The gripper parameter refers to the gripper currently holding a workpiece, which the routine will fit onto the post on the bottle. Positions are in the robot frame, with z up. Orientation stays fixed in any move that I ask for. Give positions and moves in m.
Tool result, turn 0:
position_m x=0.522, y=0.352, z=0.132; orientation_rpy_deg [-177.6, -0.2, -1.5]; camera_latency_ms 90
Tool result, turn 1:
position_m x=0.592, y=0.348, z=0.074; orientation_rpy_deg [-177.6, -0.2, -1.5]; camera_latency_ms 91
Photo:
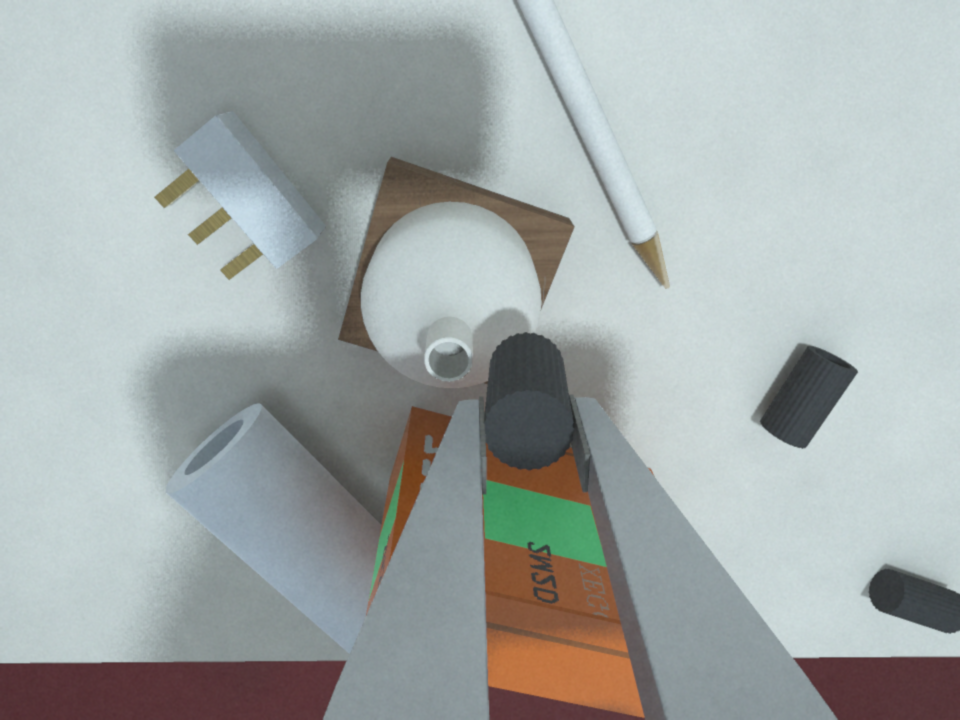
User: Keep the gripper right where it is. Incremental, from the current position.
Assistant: x=0.000, y=0.000, z=0.000

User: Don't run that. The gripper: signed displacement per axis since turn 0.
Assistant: x=0.070, y=-0.004, z=-0.058

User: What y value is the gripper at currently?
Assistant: 0.348 m
